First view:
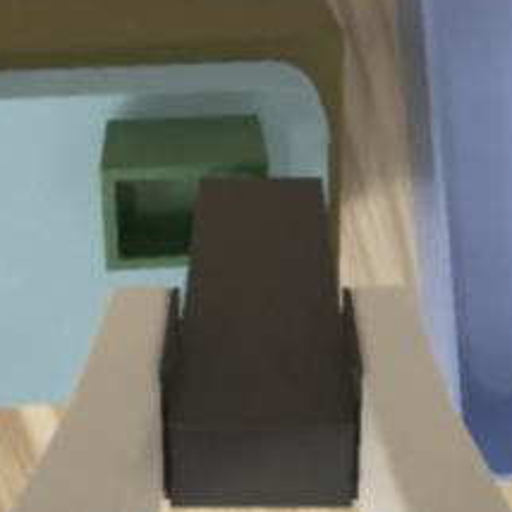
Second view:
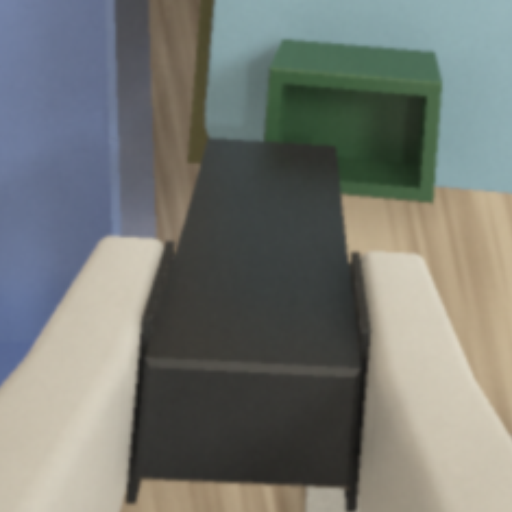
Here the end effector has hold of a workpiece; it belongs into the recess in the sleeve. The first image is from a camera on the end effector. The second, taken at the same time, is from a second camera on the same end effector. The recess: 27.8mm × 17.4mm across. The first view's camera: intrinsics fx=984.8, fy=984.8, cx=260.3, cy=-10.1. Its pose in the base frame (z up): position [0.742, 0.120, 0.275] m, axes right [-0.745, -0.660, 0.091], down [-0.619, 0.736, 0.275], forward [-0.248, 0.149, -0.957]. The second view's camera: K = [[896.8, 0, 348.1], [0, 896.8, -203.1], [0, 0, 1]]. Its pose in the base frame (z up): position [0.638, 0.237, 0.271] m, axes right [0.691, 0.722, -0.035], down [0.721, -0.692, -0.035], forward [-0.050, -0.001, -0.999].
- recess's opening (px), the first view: (186, 217)
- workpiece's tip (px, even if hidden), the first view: (261, 205)
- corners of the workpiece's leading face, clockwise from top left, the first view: (203, 178), (319, 178), (318, 232), (204, 232)
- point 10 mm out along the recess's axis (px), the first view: (187, 243)
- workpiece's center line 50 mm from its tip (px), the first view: (261, 376)
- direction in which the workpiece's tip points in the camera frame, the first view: [0.00, -0.28, 0.96]
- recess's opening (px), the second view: (350, 135)
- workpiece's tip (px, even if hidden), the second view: (269, 176)
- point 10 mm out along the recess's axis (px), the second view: (349, 154)
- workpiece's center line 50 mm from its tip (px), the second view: (256, 331)
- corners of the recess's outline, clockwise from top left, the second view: (282, 83), (427, 96), (420, 188), (275, 175)
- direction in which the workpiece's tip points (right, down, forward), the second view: [-0.05, 0.03, 1.00]
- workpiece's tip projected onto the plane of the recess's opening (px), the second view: (274, 160)
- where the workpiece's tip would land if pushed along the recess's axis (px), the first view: (257, 187)
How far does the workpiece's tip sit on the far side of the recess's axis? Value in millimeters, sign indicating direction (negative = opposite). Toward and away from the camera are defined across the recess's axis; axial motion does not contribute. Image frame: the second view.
8
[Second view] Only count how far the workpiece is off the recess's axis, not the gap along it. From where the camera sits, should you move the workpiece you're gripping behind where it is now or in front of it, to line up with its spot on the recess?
In front
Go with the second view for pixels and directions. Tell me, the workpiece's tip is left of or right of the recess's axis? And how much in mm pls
left, 13 mm
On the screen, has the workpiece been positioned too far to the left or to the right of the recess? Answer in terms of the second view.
It has been positioned too far to the left.
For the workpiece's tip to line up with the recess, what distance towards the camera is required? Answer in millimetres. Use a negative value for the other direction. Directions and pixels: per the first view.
-5
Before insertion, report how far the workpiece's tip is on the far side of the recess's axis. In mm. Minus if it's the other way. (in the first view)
-5
